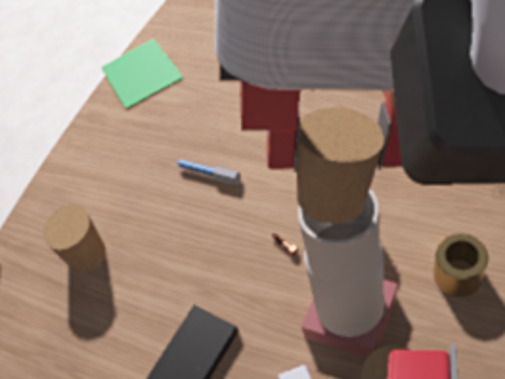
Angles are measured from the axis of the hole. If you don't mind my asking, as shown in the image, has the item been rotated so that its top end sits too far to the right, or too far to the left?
Its top end sits 11° too far to the right.

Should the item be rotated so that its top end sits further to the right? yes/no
no

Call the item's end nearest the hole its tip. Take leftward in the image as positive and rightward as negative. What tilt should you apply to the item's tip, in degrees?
-11°

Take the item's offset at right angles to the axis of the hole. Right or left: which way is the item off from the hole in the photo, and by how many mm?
Left, 2.7 mm

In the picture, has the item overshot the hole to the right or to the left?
It has overshot to the left.

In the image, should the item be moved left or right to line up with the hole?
Right

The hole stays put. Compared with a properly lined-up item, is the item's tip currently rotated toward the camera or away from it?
The tip is rotated 9° toward the camera.

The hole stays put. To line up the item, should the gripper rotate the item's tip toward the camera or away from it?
Rotate the tip 9° away from the camera.

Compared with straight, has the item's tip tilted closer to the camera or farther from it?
Closer to the camera.
